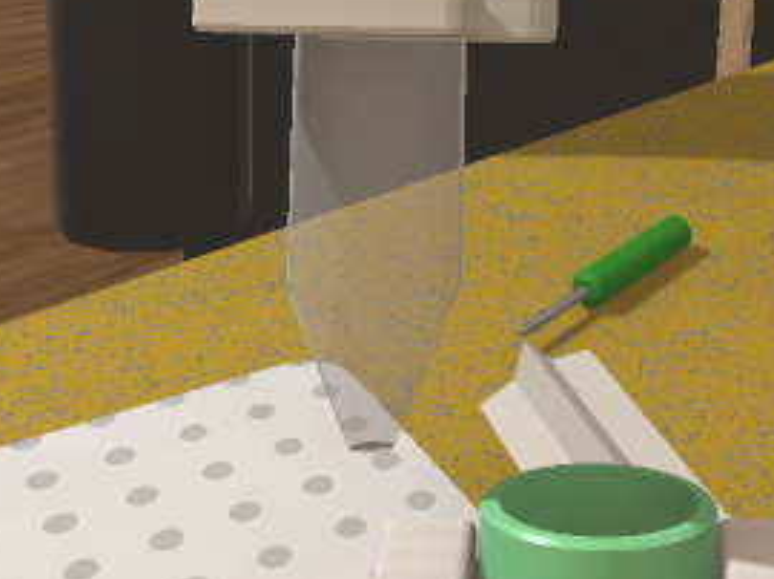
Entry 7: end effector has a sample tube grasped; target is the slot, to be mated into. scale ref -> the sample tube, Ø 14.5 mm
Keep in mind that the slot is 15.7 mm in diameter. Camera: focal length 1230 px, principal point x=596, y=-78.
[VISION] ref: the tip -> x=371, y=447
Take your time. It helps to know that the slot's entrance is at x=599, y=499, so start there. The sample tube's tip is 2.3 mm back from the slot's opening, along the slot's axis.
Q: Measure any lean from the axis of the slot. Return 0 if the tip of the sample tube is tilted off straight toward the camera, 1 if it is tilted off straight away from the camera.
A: 0

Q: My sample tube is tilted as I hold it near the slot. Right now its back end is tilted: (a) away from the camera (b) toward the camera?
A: a

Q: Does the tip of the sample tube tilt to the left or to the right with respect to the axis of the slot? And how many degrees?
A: 1° right

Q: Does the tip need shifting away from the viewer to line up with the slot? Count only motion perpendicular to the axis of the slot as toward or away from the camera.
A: no

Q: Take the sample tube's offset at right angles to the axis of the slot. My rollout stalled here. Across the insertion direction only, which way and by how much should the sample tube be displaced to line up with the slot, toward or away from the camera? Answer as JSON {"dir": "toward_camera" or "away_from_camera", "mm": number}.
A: {"dir": "toward_camera", "mm": 5.6}

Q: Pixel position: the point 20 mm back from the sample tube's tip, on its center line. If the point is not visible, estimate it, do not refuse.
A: x=377, y=198

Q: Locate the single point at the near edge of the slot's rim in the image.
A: x=608, y=537

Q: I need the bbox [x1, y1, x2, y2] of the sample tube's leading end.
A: [348, 441, 393, 453]

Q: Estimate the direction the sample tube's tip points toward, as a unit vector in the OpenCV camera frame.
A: [0.00, 0.99, -0.15]

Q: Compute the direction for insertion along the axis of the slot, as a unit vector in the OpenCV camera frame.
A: [-0.02, 0.99, -0.12]

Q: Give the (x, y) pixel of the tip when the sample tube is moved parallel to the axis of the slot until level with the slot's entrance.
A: x=370, y=477

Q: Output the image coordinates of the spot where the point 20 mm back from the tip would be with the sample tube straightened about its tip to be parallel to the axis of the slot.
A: x=380, y=198
